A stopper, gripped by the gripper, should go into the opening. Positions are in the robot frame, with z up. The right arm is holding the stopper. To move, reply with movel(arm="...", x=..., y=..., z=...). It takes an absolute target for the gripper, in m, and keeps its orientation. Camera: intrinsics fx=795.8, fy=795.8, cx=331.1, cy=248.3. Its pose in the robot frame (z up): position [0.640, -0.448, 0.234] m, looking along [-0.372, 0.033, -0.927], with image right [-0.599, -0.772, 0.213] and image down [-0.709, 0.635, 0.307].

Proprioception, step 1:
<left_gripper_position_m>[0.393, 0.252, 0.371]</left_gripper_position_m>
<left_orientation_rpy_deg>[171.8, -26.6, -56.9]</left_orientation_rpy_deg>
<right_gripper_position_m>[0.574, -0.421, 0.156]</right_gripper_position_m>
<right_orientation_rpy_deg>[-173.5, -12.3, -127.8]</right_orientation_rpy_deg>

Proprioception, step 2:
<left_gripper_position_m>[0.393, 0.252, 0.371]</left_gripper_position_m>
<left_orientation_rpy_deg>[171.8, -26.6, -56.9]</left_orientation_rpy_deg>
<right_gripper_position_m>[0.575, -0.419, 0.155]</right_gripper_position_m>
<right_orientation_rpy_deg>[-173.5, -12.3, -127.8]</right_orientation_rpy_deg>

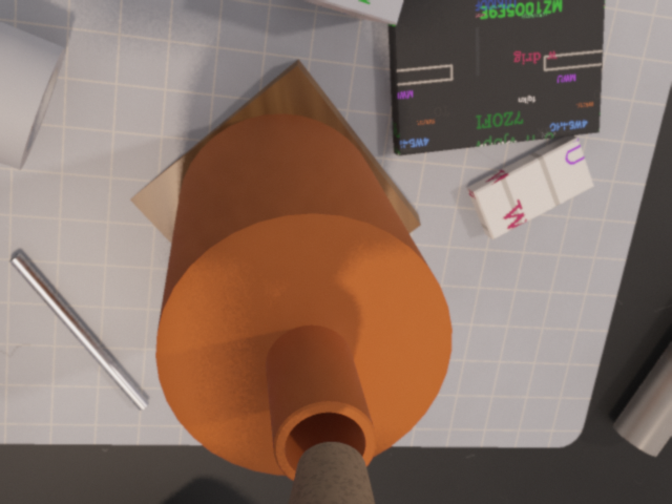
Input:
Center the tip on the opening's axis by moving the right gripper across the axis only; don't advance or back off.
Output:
movel(arm="right", x=0.569, y=-0.416, z=0.155)
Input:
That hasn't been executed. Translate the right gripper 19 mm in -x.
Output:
movel(arm="right", x=0.556, y=-0.419, z=0.155)
